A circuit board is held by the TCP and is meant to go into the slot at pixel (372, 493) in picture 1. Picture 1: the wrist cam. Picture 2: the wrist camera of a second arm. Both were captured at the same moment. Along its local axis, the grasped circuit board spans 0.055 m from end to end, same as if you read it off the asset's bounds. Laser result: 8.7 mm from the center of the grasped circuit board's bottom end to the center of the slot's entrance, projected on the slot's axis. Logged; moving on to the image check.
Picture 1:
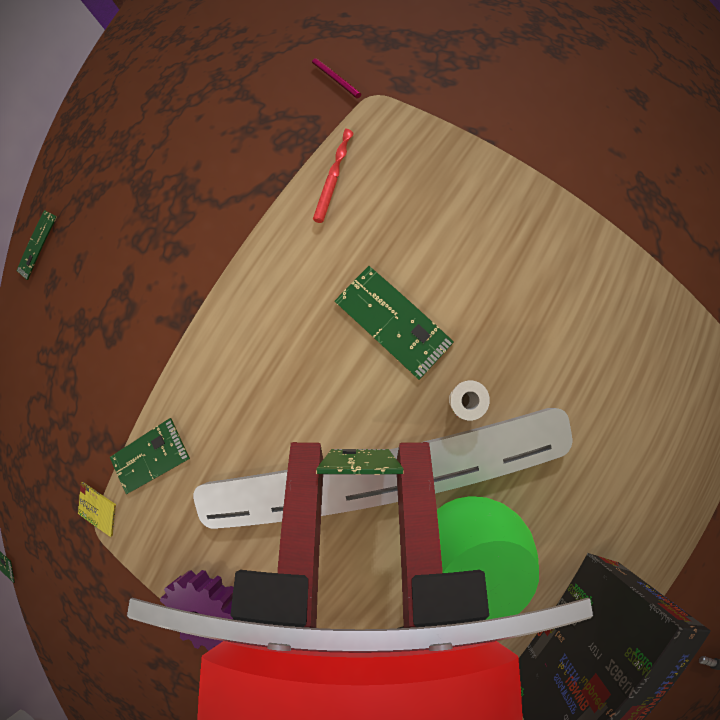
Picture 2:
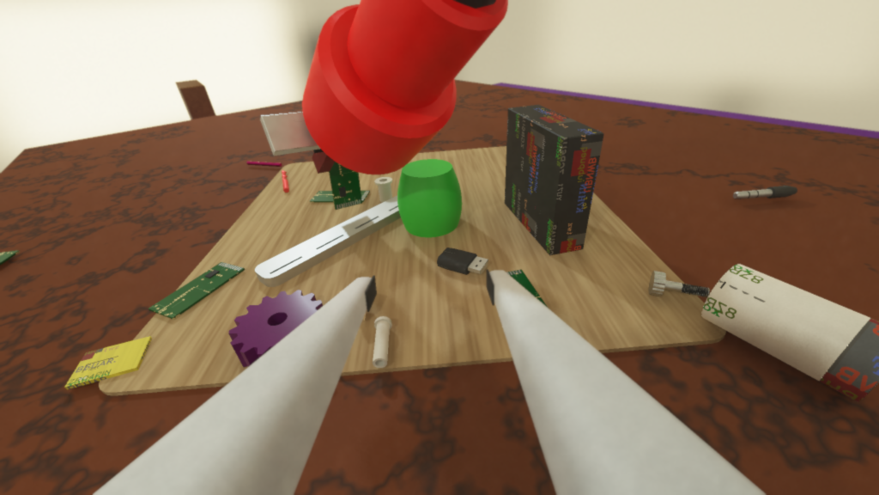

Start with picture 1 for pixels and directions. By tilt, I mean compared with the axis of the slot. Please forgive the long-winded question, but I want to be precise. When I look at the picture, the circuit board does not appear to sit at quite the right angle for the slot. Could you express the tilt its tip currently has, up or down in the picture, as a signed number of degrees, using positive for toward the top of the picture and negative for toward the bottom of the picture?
-3°
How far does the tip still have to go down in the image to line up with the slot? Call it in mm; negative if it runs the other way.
+21.1
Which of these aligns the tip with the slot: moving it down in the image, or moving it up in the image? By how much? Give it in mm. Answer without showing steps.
Down, 21.1 mm
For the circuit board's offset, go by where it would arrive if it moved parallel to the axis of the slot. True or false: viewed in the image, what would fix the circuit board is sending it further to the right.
True
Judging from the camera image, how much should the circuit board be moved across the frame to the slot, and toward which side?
4.9 mm toward the right
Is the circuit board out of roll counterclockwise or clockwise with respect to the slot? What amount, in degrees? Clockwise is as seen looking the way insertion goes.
Clockwise, 13 degrees
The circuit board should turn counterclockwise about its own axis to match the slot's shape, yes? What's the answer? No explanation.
Yes
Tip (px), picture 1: [360, 450]
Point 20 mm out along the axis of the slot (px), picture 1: [369, 506]
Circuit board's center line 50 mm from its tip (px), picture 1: [360, 469]
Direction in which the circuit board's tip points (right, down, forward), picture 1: [0.00, 0.14, 0.99]
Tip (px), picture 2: [348, 206]
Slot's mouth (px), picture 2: [367, 222]
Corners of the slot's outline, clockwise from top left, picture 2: [354, 228], [377, 216], [379, 216], [356, 229]
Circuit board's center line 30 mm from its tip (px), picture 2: [343, 171]
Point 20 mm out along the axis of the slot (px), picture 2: [363, 200]
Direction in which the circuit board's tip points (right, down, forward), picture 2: [0.02, 0.89, 0.46]
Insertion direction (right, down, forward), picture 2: [0.06, 0.84, 0.54]
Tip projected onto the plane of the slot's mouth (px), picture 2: [350, 215]
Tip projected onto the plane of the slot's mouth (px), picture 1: [361, 447]
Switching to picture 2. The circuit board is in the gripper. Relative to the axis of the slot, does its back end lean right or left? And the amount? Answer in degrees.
Right, 4 degrees
